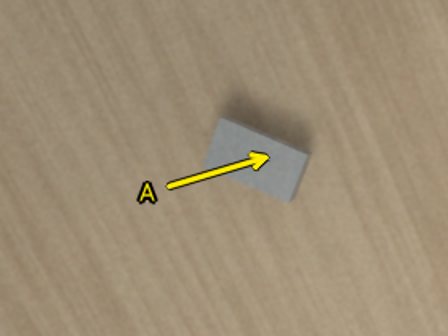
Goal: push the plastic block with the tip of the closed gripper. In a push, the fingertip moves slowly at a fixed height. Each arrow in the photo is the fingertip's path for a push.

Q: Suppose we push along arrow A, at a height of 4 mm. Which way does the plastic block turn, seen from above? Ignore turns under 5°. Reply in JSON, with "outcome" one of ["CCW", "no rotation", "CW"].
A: {"outcome": "CW"}
